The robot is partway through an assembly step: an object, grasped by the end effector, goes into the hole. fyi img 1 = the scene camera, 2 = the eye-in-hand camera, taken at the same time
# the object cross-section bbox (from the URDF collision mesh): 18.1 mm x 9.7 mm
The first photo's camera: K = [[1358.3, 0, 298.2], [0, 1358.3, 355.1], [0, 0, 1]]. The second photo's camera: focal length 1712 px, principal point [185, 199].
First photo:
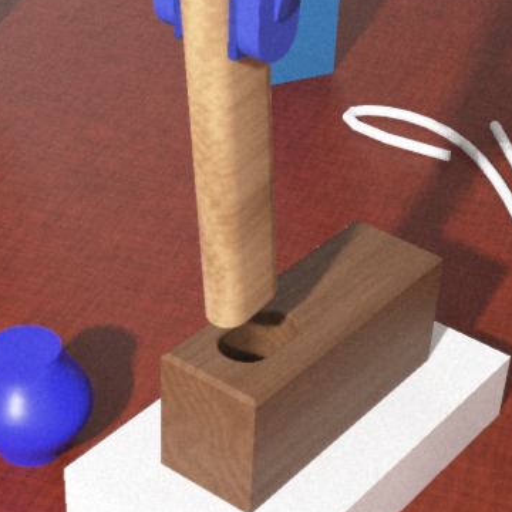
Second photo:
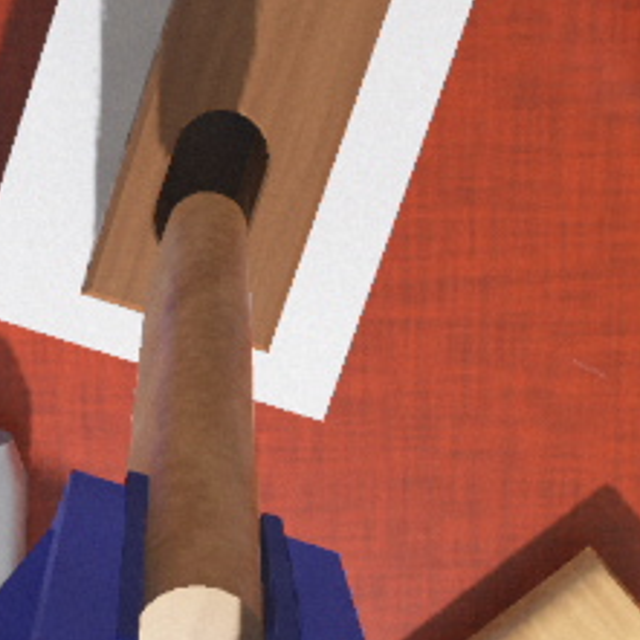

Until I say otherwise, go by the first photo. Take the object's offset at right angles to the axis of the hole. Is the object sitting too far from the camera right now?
No
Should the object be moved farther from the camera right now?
Yes
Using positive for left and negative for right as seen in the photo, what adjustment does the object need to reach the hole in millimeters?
-4.0 mm
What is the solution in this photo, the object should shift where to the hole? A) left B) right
B
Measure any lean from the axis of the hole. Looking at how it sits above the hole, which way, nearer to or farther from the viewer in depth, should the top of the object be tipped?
Away from the viewer
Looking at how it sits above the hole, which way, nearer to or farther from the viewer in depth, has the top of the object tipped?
Toward the viewer
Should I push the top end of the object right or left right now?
Right
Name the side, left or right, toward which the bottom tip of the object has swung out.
right
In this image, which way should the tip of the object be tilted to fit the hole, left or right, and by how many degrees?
Left, 3.9 degrees
